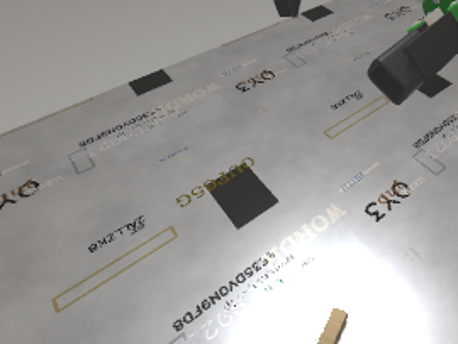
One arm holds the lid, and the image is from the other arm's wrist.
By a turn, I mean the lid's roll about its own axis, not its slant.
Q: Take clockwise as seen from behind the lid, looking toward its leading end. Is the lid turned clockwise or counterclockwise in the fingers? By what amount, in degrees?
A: 19° clockwise
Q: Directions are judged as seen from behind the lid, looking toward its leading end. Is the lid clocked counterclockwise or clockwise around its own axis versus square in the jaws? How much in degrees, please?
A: 19° clockwise
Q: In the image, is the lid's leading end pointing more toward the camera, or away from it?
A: Toward
